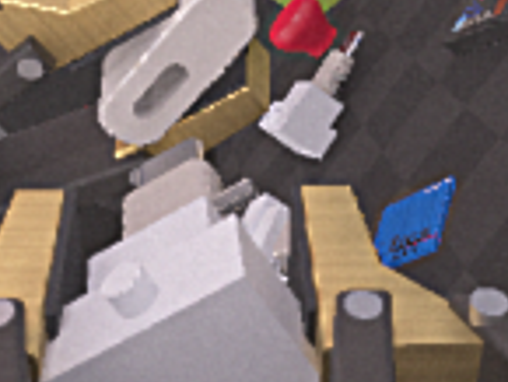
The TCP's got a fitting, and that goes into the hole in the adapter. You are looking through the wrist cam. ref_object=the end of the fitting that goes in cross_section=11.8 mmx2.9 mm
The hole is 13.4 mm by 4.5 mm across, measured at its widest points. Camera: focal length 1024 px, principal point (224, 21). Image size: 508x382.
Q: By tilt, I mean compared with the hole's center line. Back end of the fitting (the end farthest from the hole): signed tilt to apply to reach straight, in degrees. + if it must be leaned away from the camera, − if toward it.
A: 6°

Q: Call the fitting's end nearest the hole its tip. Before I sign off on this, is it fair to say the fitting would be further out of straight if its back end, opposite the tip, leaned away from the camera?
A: No

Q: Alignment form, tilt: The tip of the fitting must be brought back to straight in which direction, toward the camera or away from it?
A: The tip must be brought back 6° toward the camera.

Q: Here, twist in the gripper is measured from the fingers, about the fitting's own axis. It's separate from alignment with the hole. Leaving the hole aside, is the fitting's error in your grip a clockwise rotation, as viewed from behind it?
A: No

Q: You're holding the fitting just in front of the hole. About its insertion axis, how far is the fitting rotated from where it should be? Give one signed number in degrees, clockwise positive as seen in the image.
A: +21°

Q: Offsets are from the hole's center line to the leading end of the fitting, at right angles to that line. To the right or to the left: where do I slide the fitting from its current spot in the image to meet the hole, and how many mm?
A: To the left, 1.6 mm

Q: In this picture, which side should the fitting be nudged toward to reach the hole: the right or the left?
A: It should be nudged toward the left.

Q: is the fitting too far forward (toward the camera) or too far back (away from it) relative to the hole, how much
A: too far back, 5.2 mm

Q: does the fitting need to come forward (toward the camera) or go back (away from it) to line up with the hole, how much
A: forward, 5.2 mm
